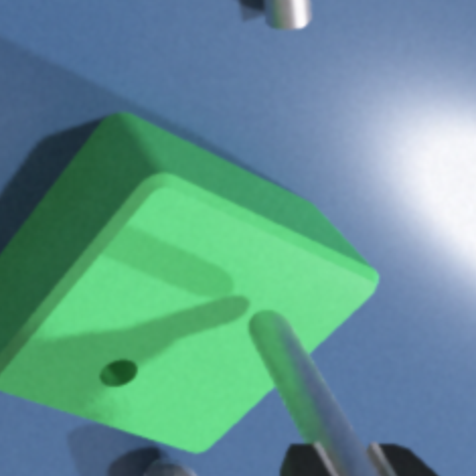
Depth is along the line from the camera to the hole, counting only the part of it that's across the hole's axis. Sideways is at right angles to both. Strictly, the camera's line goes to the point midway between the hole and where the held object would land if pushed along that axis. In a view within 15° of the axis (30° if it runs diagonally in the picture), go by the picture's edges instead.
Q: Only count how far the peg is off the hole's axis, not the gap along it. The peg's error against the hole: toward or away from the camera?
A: Toward
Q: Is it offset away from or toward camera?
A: Toward
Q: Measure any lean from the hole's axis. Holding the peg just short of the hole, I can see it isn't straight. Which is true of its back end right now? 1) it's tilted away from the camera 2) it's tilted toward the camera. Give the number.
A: 2
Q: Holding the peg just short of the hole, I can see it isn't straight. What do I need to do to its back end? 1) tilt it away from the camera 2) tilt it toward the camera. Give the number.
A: 1
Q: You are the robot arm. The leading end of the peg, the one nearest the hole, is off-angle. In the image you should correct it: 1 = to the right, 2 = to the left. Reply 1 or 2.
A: 2
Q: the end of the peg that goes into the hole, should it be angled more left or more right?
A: left
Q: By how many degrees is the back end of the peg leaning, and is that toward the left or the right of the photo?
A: 5°, toward the left.
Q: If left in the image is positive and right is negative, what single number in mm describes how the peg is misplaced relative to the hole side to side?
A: -26.6 mm
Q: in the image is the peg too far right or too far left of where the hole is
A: too far right
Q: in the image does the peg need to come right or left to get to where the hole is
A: left
